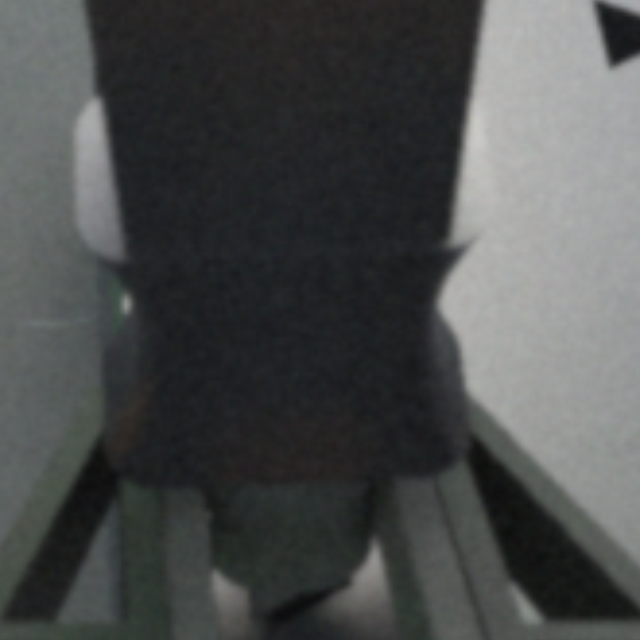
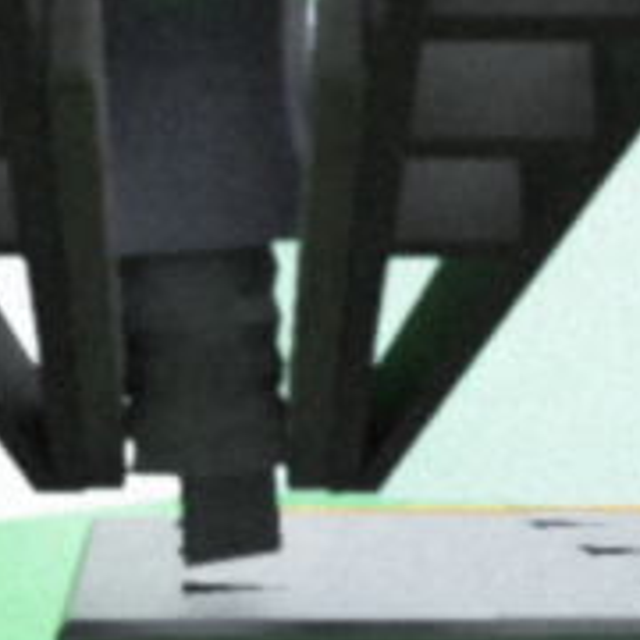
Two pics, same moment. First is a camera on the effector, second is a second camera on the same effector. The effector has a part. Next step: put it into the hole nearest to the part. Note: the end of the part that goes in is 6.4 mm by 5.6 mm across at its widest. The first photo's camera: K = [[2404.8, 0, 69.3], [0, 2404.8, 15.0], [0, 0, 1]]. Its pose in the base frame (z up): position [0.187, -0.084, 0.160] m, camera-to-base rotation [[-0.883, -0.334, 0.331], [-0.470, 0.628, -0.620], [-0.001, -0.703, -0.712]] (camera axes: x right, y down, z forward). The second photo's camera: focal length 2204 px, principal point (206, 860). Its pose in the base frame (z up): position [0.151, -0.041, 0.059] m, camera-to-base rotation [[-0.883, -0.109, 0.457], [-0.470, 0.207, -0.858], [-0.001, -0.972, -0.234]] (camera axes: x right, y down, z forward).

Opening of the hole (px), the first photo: (284, 583)
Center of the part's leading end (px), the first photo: (286, 564)
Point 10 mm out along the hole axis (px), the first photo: (296, 479)
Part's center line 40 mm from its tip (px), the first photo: (280, 96)
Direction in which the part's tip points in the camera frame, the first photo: [0.07, 0.66, 0.75]
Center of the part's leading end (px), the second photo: (217, 557)
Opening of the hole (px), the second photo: (217, 587)
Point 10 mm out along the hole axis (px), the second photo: (217, 406)
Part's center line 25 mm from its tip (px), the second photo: (182, 88)
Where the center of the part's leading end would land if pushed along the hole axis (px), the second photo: (217, 587)
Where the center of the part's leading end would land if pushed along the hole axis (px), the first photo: (284, 581)
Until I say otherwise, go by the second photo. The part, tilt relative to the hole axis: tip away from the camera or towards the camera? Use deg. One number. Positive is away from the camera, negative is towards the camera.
3.5
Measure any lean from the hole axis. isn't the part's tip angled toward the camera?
no
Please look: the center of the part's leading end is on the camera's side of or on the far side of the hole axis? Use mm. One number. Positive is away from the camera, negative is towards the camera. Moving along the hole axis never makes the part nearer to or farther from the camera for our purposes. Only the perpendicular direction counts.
0.1
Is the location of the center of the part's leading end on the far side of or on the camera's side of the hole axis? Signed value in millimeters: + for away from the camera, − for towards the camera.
0.1
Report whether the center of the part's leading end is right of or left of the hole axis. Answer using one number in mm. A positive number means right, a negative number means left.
0.0
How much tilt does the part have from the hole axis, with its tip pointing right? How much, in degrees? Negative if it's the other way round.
4.2
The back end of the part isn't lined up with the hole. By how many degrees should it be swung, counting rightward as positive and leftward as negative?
+4.2°
